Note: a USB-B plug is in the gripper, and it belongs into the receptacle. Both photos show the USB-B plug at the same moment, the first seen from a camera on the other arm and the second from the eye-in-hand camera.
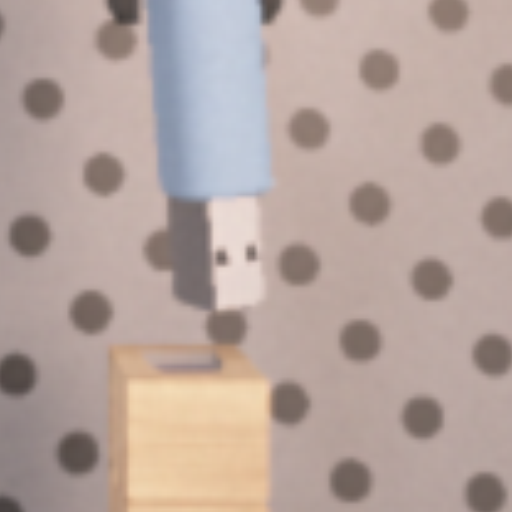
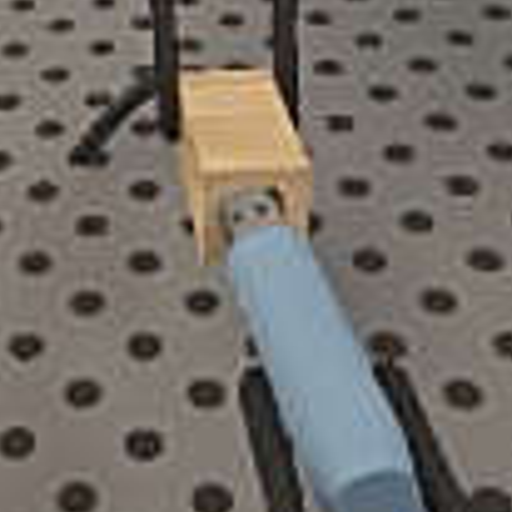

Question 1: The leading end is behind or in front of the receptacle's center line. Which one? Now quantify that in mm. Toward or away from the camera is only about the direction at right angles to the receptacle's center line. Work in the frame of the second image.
6.2 mm in front
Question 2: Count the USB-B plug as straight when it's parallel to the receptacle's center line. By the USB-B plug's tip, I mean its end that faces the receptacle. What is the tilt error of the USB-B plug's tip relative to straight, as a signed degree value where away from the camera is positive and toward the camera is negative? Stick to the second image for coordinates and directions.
-2.4°
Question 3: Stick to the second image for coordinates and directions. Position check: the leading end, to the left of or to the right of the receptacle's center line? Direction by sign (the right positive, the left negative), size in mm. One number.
-1.2
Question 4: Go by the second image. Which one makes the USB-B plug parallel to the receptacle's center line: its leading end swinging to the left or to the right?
right
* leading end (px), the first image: (223, 302)
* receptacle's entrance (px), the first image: (184, 361)
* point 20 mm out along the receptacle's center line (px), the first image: (185, 184)
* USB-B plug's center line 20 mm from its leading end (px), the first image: (209, 118)
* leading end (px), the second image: (245, 211)
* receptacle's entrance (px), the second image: (256, 214)
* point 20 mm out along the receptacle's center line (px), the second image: (285, 301)
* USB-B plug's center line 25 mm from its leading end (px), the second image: (300, 333)
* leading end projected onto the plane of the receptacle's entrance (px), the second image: (235, 179)
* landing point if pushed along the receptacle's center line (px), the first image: (222, 376)
